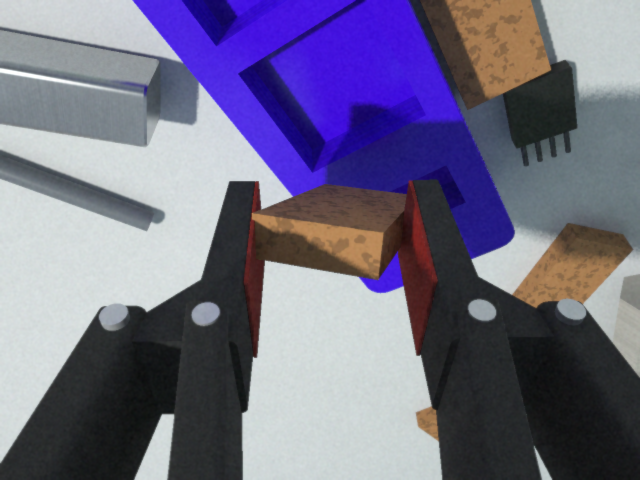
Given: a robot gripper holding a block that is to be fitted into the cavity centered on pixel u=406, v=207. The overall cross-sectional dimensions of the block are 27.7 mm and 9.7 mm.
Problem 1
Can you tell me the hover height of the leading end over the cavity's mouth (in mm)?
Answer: 16.1

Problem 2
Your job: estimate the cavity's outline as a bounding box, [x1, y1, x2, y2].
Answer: [347, 165, 465, 243]

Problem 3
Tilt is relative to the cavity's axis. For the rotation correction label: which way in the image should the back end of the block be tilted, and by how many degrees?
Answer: Right, 11.6°

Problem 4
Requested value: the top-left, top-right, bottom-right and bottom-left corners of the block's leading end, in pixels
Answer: (324, 183), (417, 195), (413, 228), (322, 215)

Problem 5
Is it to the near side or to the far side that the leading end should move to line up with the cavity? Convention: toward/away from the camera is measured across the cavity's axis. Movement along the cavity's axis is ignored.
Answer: far side

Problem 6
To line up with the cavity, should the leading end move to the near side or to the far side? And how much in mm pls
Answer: 16.9 mm to the far side

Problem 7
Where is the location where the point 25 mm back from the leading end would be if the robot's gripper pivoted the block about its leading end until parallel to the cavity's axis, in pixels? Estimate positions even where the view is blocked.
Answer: (376, 266)

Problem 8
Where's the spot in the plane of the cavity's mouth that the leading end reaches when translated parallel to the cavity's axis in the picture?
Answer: (363, 173)

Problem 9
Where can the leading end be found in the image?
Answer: (368, 205)

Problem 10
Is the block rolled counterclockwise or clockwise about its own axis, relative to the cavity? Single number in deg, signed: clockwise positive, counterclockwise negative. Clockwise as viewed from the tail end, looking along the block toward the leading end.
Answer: 31.5

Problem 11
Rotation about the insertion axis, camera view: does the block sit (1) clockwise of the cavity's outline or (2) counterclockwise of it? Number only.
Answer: 1

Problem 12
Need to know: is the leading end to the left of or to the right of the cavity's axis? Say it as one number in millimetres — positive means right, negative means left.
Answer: -11.5

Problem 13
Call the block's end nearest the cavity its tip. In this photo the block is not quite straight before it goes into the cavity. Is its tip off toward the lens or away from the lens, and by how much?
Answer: Away from the lens, 32.9°

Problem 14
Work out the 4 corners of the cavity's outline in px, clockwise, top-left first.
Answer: (347, 211), (446, 165), (465, 202), (371, 243)

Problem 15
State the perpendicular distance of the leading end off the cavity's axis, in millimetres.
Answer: 20.4
